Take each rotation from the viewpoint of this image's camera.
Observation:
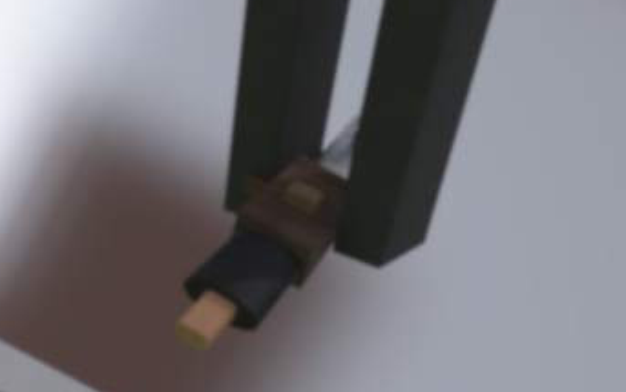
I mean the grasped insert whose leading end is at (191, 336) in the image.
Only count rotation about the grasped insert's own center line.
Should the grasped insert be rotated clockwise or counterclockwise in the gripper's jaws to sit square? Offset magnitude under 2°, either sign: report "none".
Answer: Counterclockwise
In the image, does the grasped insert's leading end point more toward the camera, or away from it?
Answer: Toward
